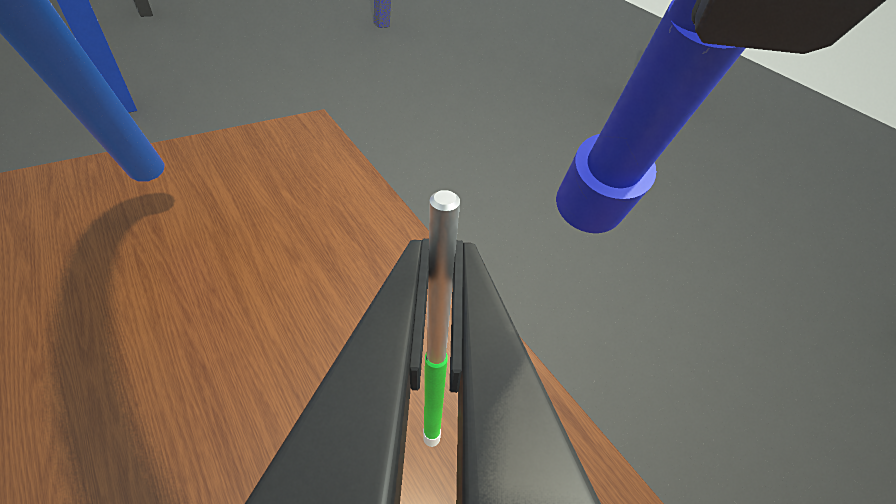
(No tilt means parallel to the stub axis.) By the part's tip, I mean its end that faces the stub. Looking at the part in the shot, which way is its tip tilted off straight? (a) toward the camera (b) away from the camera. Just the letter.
b
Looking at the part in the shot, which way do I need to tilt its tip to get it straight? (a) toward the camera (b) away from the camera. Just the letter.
a
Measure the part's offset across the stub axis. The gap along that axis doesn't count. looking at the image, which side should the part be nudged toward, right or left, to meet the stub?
left
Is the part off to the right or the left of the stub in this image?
The right
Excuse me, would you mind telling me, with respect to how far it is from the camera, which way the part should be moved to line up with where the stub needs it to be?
Farther from the camera
